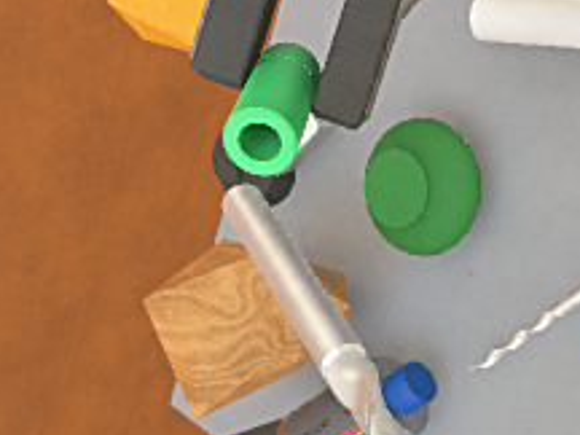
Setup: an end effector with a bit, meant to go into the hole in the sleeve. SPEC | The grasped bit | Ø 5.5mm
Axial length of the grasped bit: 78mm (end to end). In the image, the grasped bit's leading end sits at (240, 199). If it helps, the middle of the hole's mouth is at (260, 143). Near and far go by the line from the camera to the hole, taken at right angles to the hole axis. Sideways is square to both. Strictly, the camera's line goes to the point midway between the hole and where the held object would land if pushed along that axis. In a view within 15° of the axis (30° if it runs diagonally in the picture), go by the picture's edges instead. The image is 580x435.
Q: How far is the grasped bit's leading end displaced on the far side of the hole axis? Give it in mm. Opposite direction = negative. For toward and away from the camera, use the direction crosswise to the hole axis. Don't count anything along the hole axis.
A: +1.1
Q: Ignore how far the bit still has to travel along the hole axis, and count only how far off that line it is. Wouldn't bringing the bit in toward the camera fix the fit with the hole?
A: Yes
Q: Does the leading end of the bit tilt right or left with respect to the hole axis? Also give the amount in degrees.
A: 29.6° left
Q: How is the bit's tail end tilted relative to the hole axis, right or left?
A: Right
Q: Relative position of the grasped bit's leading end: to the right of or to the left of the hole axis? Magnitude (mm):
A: 0.5 mm right
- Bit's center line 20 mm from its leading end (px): (296, 286)
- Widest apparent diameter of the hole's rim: 44 px
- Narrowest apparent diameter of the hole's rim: 37 px
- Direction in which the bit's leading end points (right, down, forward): [-0.49, -0.60, 0.63]
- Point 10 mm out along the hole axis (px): (247, 174)
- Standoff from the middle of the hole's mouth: 15.1 mm
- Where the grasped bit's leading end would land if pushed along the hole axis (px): (260, 151)
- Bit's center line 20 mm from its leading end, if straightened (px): (207, 279)
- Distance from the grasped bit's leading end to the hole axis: 1.2 mm
